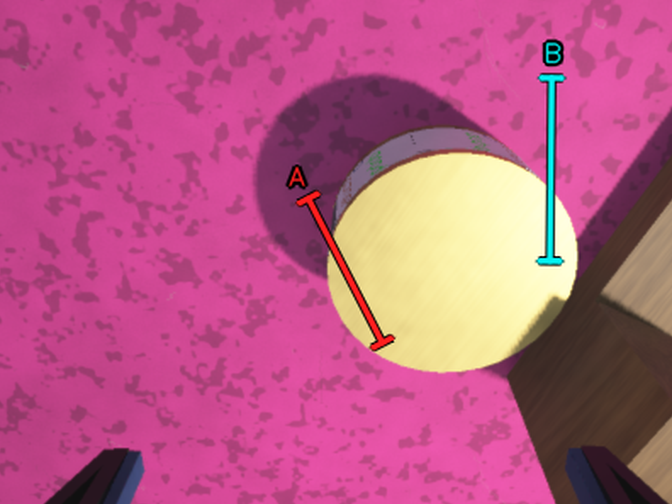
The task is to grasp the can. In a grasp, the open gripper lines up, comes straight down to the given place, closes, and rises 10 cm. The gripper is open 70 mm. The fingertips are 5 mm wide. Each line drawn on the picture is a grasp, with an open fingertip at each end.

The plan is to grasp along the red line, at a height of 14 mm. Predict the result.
A finger catches its edge, and pushes it aside.
